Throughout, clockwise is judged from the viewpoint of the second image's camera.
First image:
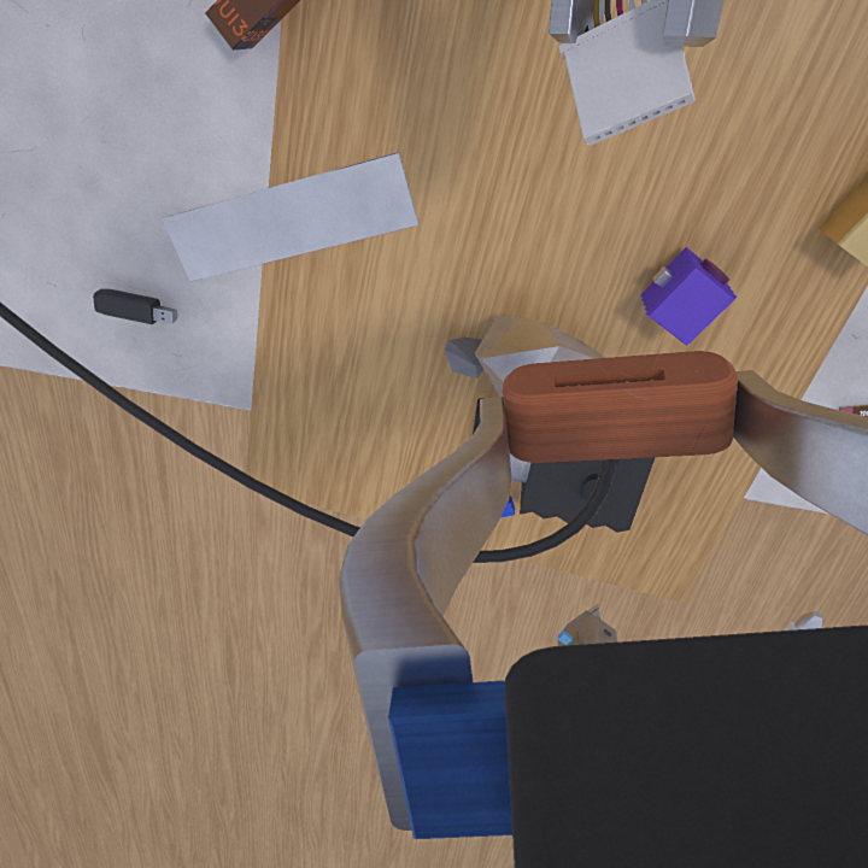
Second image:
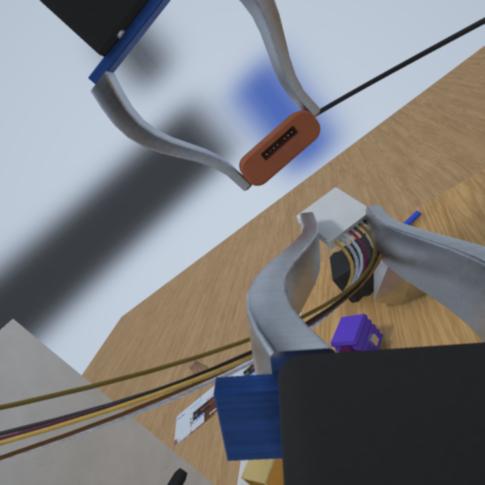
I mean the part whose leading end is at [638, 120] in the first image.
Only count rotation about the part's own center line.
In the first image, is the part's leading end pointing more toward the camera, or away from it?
Toward

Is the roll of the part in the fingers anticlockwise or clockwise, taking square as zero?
Anticlockwise
